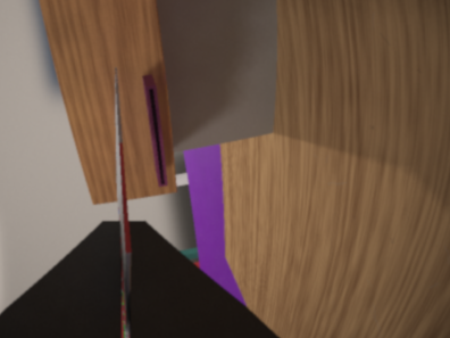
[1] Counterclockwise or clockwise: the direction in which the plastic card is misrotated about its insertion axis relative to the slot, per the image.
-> clockwise
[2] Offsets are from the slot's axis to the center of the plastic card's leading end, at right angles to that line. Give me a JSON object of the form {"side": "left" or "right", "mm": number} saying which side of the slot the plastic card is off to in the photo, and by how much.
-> {"side": "left", "mm": 17}
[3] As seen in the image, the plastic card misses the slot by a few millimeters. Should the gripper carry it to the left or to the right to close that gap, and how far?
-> To the right, 17 mm
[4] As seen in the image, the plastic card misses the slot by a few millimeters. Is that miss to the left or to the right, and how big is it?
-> To the left, 17 mm
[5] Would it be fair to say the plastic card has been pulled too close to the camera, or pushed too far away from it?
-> pulled
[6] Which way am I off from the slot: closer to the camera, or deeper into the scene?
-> Closer to the camera.
